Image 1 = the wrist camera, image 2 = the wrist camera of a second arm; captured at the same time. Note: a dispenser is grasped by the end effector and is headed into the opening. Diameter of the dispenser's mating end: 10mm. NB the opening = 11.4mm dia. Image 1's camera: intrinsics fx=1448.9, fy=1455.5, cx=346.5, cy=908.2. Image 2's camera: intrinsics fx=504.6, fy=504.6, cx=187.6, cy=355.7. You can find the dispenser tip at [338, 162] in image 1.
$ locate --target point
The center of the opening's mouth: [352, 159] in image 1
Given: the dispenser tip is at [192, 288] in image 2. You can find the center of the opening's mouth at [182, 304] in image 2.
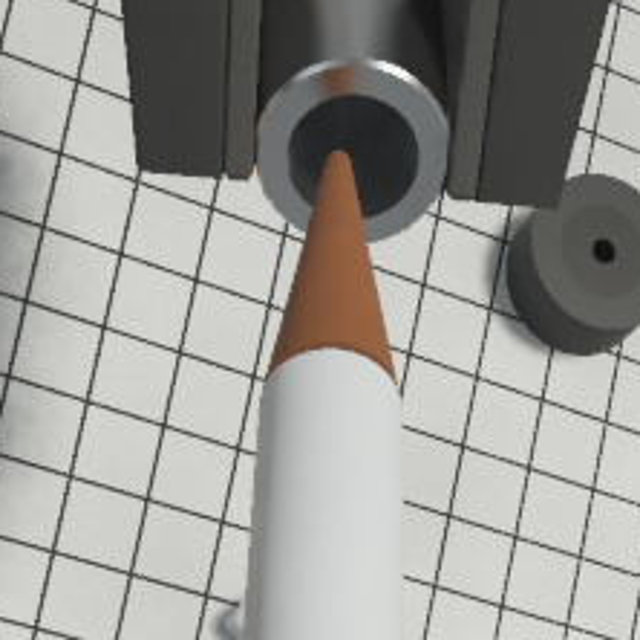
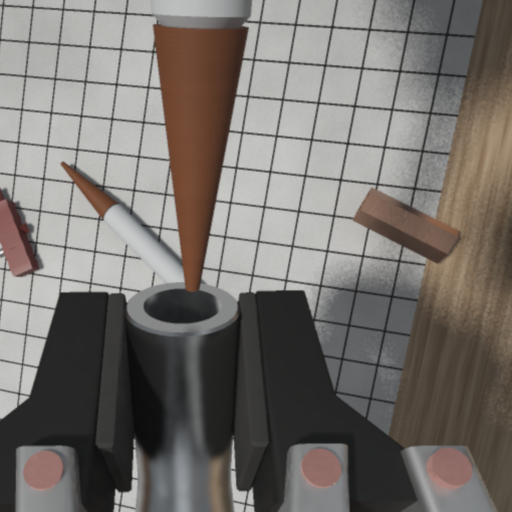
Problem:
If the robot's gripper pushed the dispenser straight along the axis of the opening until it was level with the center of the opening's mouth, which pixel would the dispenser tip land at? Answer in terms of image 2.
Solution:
[192, 311]

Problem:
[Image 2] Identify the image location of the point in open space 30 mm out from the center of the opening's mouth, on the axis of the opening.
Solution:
[179, 69]

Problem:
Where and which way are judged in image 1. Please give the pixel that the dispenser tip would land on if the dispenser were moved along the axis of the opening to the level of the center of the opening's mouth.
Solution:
[337, 136]

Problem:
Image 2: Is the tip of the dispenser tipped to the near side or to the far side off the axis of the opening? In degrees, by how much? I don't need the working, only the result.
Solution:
far side, 3 degrees

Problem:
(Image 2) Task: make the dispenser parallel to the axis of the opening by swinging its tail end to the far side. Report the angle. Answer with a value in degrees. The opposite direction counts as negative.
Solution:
3

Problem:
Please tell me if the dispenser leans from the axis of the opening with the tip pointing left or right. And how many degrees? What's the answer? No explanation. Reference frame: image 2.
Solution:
left, 2 degrees

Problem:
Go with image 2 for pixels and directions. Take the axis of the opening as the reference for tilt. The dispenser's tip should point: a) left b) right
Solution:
b

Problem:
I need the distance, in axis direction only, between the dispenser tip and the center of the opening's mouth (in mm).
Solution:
4 mm

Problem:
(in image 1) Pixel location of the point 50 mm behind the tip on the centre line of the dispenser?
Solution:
[324, 598]

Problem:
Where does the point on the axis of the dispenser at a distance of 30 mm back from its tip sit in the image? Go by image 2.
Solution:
[200, 33]

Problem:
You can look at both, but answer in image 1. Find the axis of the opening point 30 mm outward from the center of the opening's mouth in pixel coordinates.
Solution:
[356, 406]

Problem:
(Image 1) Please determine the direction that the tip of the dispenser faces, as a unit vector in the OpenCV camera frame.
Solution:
[0.01, -0.84, 0.55]

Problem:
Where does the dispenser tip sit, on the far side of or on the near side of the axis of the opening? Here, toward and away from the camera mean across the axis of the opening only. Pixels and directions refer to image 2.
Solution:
near side

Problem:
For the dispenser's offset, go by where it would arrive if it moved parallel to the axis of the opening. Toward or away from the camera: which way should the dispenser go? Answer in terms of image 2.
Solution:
Away from the camera

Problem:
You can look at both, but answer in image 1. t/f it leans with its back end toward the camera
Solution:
true

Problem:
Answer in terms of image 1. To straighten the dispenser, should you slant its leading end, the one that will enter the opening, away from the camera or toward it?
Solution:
toward

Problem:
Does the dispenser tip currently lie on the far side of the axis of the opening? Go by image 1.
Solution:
no

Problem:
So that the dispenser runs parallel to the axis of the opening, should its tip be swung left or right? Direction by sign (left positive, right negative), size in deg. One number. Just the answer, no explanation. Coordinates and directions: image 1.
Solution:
1
